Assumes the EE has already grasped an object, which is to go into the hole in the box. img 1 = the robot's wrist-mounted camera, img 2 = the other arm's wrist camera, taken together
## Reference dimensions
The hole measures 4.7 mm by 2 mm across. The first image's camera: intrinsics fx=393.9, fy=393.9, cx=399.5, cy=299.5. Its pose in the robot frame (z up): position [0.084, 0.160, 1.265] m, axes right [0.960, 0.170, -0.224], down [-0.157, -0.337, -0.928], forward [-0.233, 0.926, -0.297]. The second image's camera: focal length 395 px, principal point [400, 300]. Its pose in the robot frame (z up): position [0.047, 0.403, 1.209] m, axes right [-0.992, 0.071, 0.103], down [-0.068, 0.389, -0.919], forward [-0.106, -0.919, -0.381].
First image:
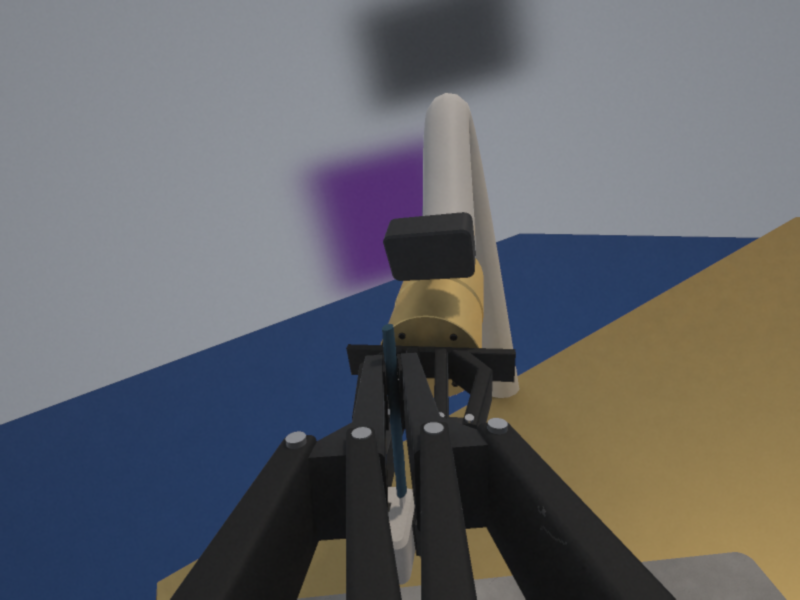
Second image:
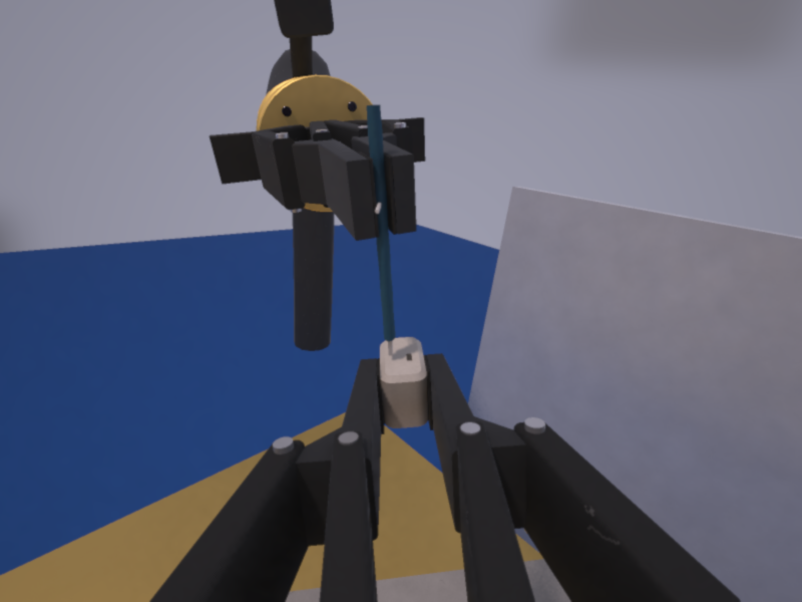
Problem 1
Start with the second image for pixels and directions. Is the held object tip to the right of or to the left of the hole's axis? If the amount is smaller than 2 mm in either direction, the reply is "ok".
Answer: Left

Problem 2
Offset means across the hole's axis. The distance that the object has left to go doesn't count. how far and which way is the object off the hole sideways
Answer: 6 mm left

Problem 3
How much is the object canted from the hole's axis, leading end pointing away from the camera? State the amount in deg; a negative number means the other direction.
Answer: 1

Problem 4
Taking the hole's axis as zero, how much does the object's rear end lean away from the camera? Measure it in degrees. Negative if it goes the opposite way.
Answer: -1

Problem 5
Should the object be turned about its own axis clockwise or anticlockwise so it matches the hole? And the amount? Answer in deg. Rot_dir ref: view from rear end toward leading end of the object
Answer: Can't tell exactly from this view: probably between 16° clockwise and 11° anticlockwise. I'd look again from closer, or from another side.

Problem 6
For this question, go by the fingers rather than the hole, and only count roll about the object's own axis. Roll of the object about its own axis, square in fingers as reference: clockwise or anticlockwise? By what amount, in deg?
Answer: Unclear from this view: probably between 36° clockwise and 8° clockwise. I'd look again from closer, or from another side.

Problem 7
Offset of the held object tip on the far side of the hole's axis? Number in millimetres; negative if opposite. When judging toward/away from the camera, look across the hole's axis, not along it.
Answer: 0
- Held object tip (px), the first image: [402, 504]
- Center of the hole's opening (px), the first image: [388, 507]
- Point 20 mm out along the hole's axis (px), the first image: [384, 468]
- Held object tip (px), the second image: [390, 352]
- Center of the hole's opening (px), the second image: [409, 357]
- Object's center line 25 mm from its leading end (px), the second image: [386, 287]
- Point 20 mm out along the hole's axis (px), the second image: [406, 306]
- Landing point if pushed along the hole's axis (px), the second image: [391, 358]
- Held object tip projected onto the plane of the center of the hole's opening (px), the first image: [403, 508]
